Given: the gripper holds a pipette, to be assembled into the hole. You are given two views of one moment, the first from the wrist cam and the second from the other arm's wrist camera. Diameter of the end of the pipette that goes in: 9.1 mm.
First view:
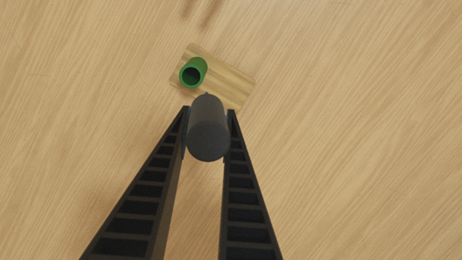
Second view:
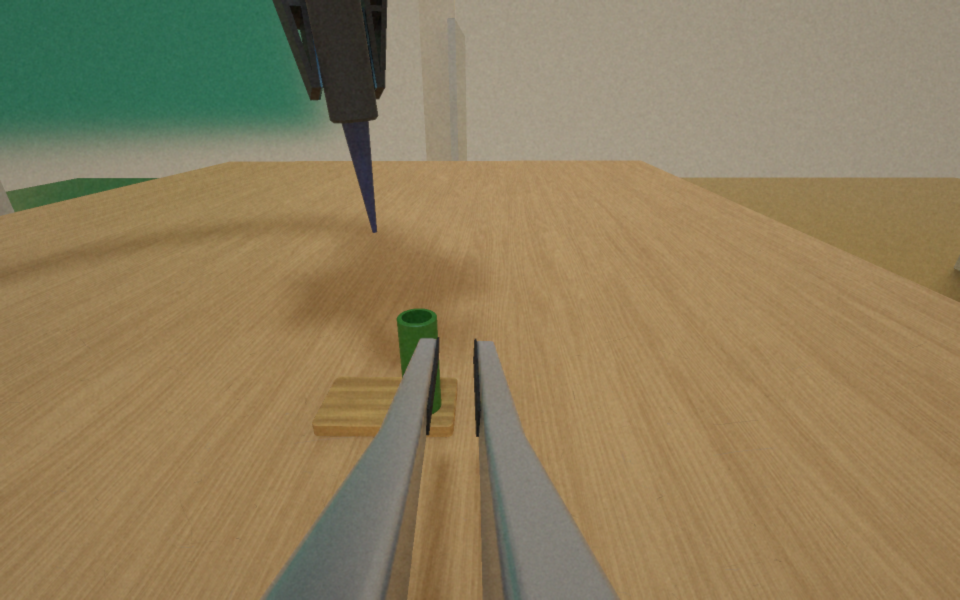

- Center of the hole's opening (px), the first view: (191, 76)
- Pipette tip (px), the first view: (206, 93)
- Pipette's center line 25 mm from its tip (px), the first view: (206, 102)
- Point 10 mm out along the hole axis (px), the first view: (189, 78)
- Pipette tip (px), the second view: (374, 232)
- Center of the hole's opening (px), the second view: (416, 316)
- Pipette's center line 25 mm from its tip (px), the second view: (362, 163)
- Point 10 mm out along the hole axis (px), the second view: (415, 294)
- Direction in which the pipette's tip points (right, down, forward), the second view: [0.07, 0.89, 0.45]
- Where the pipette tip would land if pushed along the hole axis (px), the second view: (384, 319)
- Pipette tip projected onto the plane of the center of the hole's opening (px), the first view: (210, 82)
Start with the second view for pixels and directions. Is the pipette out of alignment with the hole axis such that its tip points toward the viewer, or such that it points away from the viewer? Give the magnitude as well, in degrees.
Away, 1°
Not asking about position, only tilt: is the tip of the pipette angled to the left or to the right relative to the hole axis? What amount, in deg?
Right, 4°
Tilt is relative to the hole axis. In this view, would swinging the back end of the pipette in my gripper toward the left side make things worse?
Yes
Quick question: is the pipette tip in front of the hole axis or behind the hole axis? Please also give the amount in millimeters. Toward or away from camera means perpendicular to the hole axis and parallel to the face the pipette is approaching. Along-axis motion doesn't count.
In front, 0.3 mm
